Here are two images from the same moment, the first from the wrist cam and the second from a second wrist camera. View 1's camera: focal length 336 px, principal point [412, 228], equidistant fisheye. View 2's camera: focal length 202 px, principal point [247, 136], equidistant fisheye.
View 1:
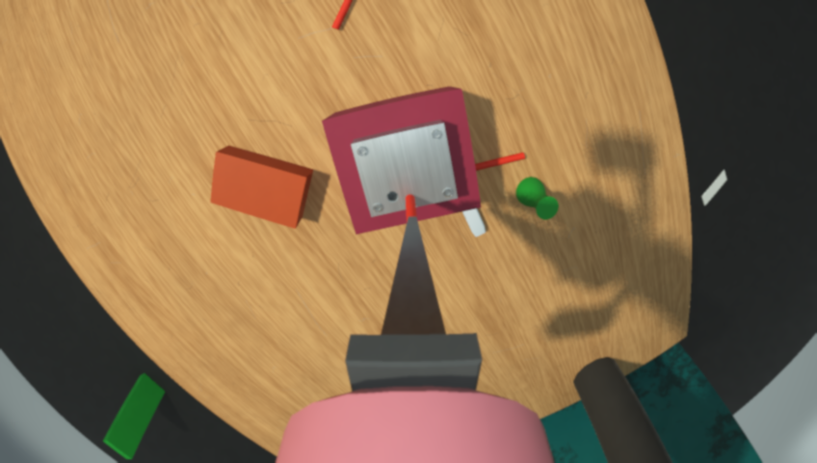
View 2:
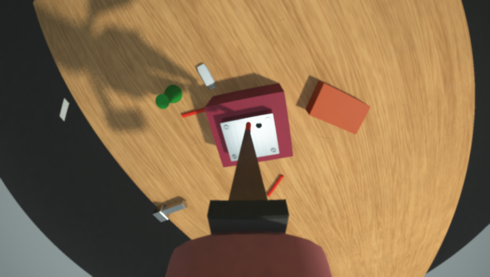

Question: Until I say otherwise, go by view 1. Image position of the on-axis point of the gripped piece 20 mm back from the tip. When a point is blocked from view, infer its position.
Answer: [411, 213]
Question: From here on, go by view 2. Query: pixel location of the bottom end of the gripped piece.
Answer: [248, 124]
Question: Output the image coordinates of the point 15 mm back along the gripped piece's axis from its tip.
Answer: [248, 129]
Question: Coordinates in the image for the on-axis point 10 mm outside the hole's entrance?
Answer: [258, 129]
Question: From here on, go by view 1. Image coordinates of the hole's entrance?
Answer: [392, 196]
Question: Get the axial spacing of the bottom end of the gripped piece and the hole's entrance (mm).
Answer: 0.4 mm
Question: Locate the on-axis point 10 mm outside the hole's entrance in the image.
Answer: [392, 202]
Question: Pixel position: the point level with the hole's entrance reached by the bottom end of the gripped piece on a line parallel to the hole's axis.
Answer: [410, 198]
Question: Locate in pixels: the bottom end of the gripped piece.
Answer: [410, 198]
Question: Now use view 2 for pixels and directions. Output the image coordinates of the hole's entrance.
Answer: [258, 125]
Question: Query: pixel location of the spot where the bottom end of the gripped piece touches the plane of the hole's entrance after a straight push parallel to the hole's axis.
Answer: [248, 124]
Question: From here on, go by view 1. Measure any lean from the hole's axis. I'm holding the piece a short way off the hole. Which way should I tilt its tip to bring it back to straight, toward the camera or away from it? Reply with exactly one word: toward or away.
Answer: away
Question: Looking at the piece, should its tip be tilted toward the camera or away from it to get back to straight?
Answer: away
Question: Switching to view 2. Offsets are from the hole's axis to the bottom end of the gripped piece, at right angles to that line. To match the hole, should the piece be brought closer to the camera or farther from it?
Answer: Farther
